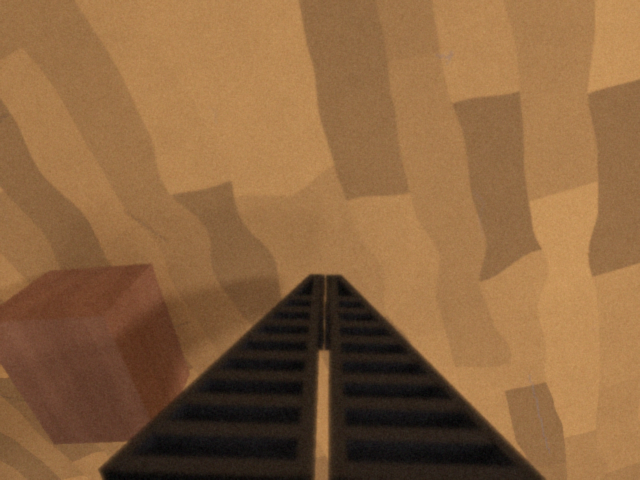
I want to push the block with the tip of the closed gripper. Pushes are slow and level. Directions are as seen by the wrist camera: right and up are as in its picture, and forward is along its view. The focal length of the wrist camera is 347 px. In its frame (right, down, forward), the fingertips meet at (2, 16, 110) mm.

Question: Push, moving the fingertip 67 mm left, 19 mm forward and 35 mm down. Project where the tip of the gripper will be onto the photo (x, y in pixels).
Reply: (144, 376)

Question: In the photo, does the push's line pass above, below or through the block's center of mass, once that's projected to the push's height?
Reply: Below it

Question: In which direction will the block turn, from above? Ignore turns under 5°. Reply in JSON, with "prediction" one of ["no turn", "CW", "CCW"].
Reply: {"prediction": "CW"}
